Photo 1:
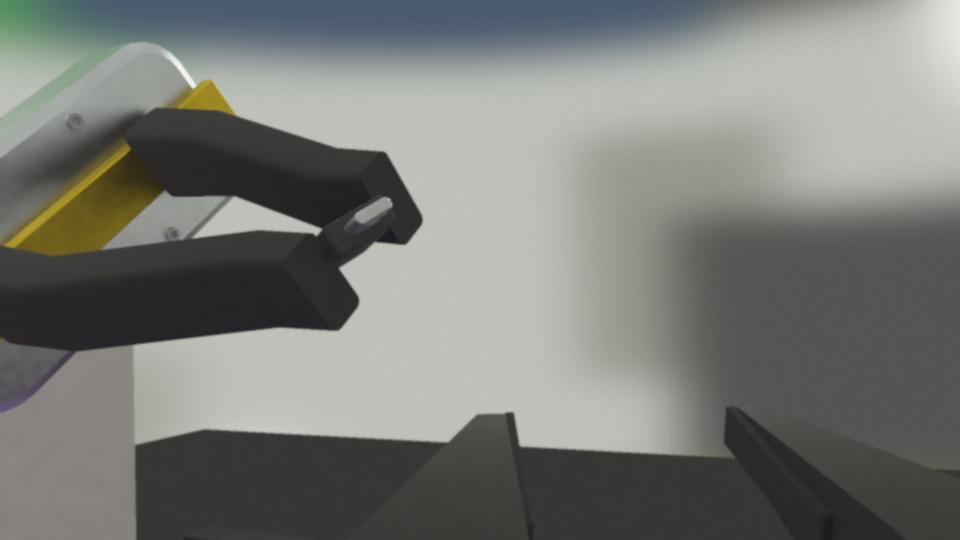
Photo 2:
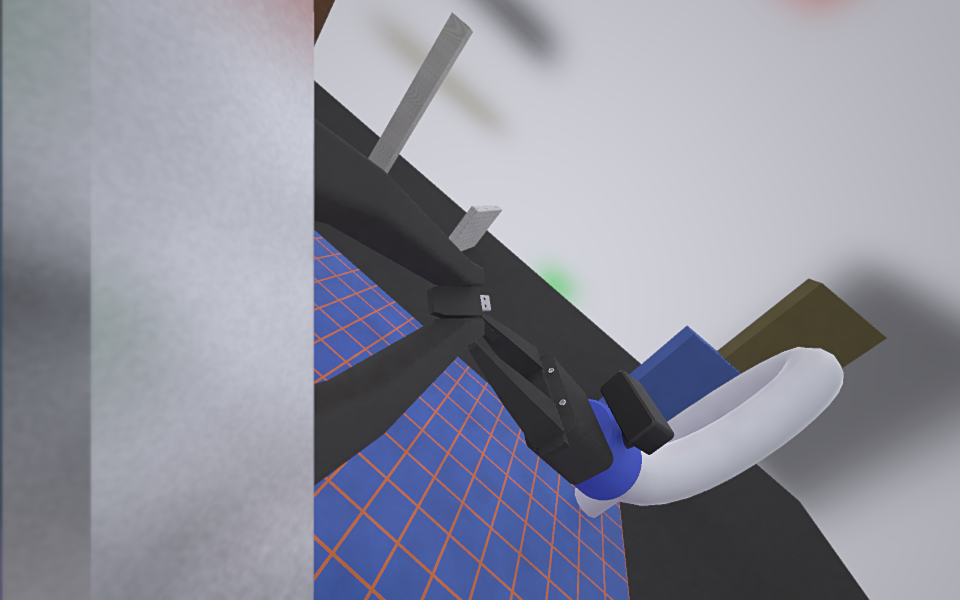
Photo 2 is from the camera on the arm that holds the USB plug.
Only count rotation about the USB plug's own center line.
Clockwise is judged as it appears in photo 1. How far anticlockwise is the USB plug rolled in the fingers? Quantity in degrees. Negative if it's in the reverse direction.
-17
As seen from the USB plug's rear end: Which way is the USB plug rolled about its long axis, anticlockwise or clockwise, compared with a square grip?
anticlockwise
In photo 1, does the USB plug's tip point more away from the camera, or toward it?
toward
